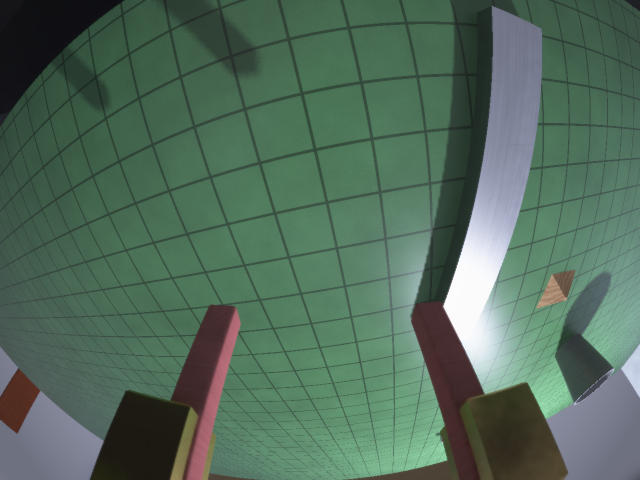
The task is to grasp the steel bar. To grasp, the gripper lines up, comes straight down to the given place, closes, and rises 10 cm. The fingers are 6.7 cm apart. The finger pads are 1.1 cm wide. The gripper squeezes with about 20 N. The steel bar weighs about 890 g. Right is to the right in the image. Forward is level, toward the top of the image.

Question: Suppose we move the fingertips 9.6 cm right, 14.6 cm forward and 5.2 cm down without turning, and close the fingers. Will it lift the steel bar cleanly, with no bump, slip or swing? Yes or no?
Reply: No
